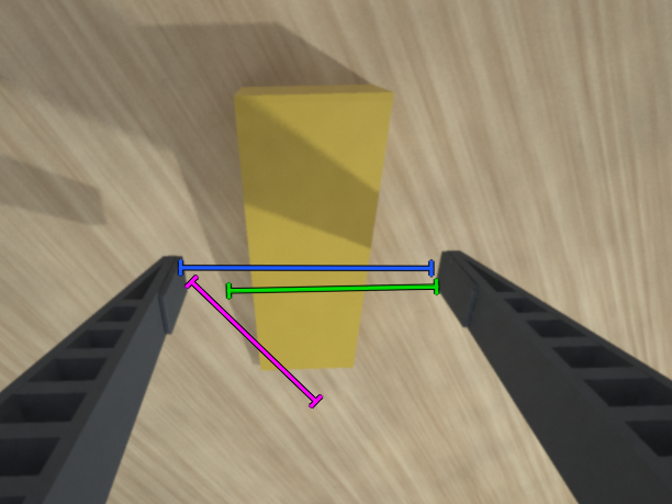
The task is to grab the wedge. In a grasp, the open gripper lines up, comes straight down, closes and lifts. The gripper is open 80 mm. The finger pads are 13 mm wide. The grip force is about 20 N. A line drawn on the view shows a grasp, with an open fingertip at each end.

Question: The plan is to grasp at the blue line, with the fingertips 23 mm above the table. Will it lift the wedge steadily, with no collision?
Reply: No
